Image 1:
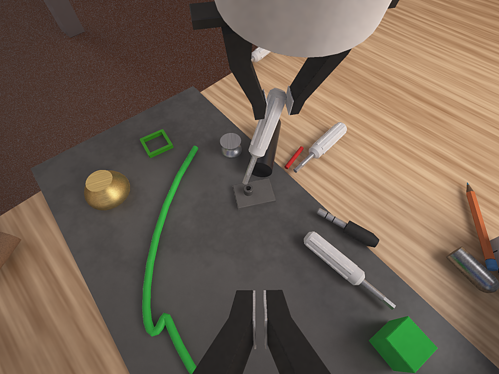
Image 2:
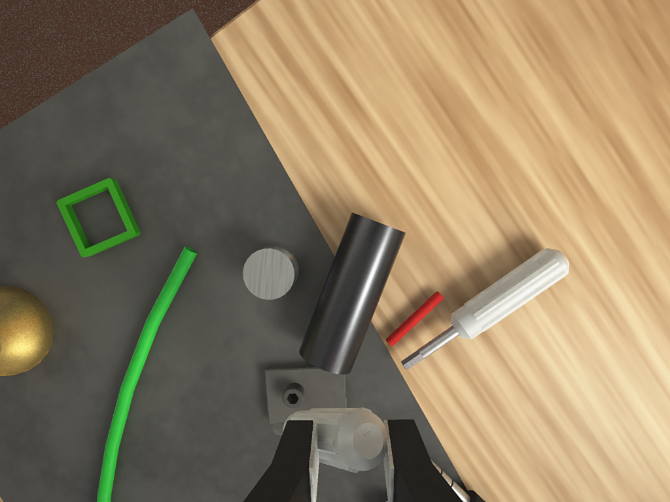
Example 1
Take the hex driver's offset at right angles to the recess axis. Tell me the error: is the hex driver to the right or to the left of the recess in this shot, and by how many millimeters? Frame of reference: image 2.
To the left, 2 millimeters
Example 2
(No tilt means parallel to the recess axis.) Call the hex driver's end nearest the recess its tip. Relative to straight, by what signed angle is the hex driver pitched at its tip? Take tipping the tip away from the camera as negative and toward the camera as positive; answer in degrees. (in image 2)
-31°
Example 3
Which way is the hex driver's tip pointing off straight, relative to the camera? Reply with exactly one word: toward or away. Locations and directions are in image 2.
away
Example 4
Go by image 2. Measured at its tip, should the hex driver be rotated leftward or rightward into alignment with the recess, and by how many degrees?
Rightward, 15°
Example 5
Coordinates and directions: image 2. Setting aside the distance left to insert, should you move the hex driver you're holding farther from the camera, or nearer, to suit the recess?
Nearer
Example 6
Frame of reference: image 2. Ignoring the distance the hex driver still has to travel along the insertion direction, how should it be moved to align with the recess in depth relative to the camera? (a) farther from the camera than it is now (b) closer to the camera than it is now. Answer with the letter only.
b
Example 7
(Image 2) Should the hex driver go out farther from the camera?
No
